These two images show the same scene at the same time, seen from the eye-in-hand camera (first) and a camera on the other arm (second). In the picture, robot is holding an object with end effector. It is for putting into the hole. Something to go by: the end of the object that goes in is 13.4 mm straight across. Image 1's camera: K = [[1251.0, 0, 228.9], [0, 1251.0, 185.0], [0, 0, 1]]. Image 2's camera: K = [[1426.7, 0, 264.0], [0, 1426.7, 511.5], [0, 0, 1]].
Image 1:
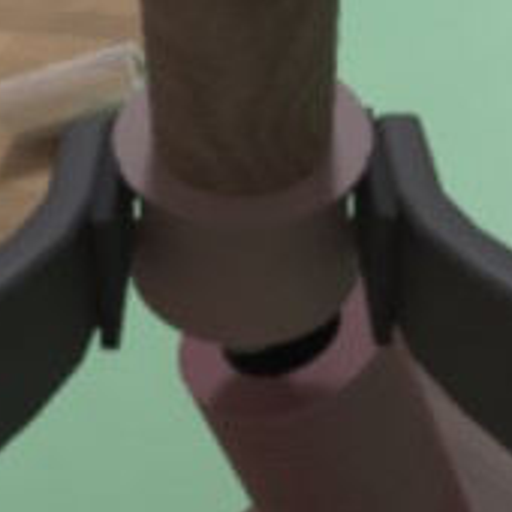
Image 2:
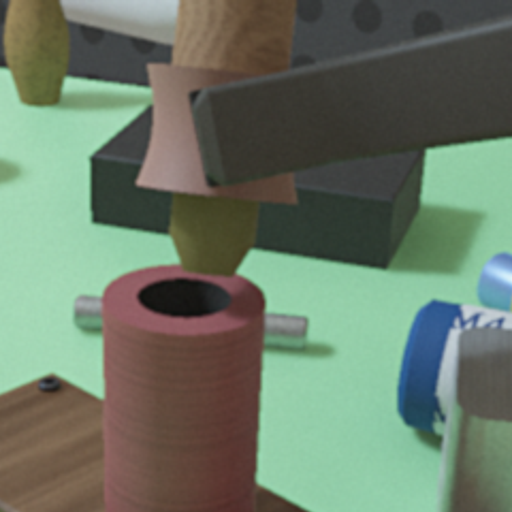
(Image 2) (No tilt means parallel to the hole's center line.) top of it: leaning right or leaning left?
right
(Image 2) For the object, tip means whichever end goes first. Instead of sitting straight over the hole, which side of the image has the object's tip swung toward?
Left
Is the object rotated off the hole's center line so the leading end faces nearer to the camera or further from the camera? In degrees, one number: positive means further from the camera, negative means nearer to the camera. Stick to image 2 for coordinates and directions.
-19
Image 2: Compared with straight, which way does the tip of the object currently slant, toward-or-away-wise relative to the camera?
Toward the camera
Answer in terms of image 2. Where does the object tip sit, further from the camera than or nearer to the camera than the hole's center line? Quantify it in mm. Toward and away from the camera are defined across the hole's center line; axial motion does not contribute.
nearer, 2 mm
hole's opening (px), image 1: (280, 328)
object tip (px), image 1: (246, 324)
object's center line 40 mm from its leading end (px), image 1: (240, 50)
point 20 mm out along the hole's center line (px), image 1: (222, 204)
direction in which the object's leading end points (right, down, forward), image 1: [0.02, 0.70, 0.71]
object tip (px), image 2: (208, 273)
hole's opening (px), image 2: (184, 297)
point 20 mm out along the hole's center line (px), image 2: (186, 176)
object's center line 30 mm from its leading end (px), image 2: (229, 74)
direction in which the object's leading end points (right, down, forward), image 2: [-0.12, 0.96, 0.24]
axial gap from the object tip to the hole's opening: 5 mm
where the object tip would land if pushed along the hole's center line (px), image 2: (207, 303)
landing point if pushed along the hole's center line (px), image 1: (261, 354)
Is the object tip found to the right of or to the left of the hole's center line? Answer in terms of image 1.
left
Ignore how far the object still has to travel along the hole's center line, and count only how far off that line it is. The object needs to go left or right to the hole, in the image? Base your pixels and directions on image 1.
Right
